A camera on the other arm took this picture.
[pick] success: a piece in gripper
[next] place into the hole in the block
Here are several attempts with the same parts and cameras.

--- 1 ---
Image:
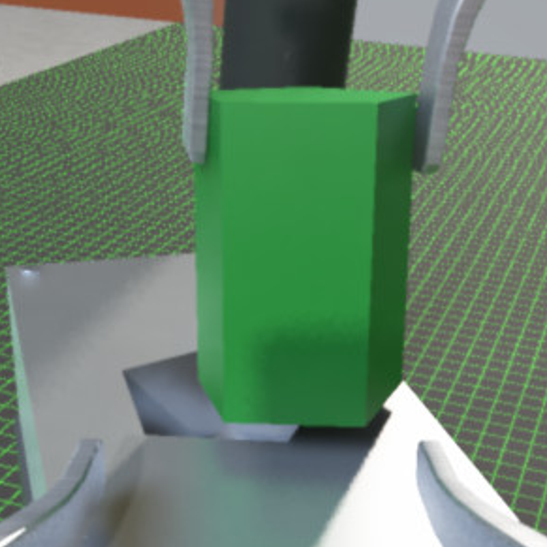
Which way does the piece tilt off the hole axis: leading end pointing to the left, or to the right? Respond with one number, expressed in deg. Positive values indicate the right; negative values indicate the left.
2
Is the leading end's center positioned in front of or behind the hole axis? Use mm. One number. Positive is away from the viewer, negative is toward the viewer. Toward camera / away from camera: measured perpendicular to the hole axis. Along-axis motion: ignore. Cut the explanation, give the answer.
-5.5
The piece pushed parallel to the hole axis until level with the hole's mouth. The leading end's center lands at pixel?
[297, 408]
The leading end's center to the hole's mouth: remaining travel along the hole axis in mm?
3.3 mm

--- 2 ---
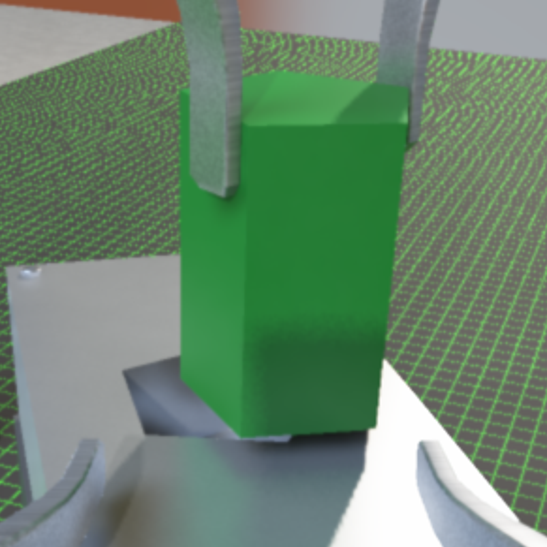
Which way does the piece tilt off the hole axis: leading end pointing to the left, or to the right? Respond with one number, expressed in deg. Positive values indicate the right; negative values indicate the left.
0
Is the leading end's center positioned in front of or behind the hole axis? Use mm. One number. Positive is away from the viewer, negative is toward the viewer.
-5.3
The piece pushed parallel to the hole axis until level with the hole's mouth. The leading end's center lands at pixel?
[288, 407]
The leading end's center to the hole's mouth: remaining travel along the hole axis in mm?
4.0 mm

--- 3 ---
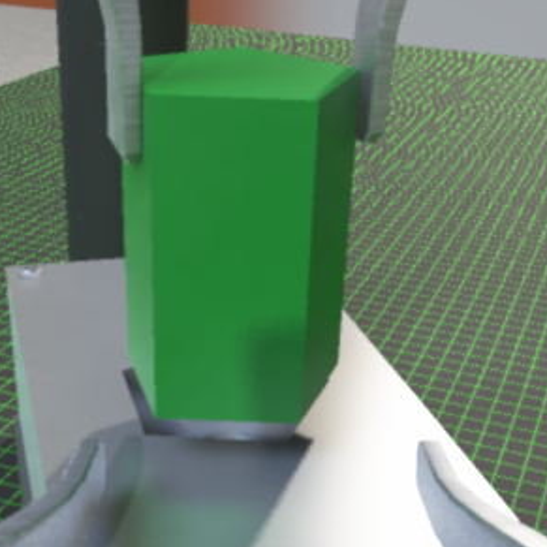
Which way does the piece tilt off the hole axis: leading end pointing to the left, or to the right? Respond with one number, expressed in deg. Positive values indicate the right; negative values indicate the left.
0
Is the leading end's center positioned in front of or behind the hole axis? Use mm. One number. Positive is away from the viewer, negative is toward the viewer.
-9.2
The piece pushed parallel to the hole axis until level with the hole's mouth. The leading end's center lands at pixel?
[230, 415]
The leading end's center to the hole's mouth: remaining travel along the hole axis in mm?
8.4 mm

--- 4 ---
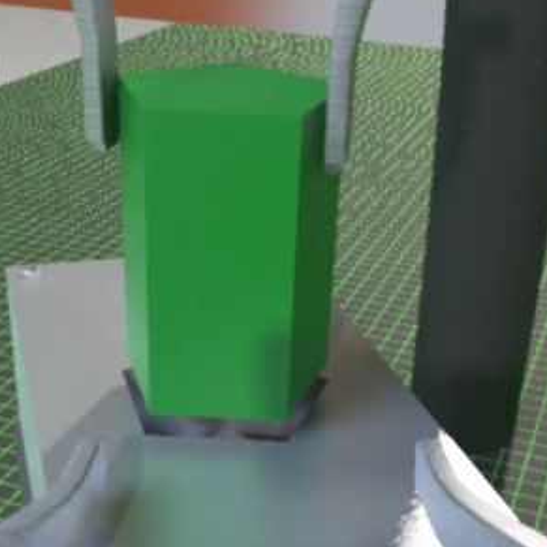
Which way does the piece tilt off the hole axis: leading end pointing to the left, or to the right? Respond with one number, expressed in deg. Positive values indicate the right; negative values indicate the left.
0
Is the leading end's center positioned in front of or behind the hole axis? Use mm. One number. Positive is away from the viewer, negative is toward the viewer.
-0.6
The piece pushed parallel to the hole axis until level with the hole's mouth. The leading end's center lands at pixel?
[224, 392]
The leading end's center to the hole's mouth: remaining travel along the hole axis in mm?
4.1 mm

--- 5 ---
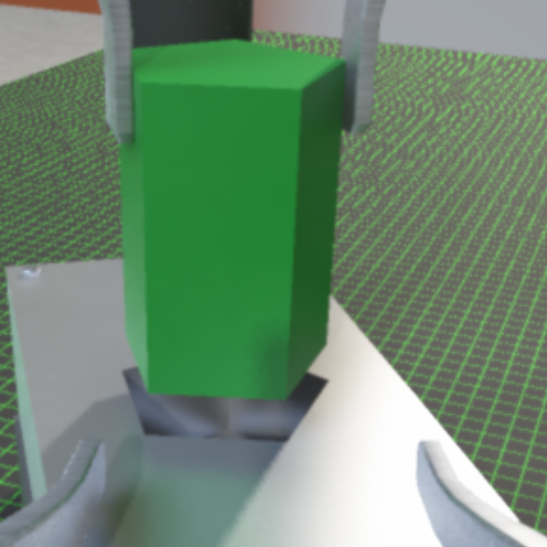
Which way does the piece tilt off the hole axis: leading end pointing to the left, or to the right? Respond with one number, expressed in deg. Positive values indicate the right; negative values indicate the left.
0
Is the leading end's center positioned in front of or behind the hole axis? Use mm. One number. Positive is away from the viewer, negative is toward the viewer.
0.0
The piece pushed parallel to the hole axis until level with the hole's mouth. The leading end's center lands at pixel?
[223, 391]
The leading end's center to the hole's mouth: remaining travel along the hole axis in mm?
7.9 mm
